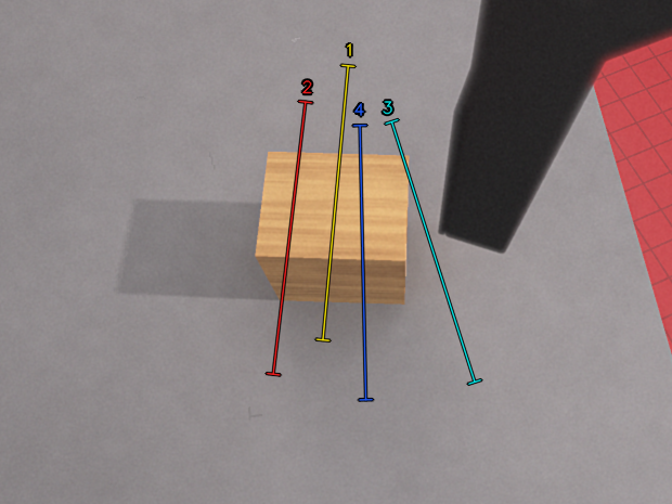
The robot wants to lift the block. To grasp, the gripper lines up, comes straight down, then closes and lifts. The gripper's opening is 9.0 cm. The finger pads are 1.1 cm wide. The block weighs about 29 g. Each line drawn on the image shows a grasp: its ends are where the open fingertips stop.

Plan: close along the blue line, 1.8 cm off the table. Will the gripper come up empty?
No
